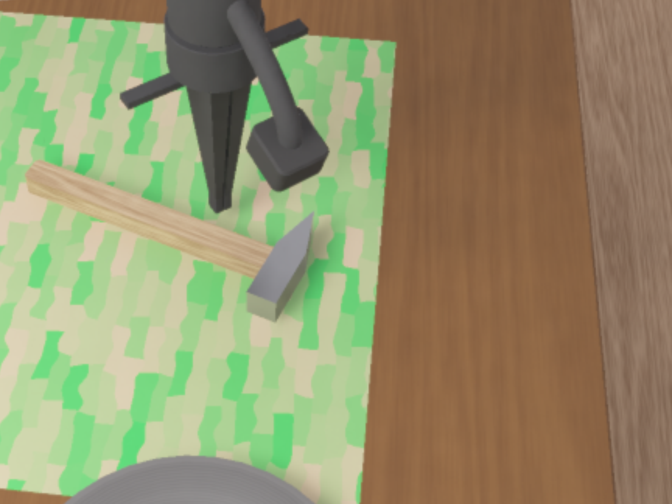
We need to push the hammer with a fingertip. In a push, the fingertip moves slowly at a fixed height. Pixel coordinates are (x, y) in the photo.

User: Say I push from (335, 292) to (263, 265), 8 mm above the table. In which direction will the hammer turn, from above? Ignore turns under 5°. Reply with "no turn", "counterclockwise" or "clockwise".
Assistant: no turn
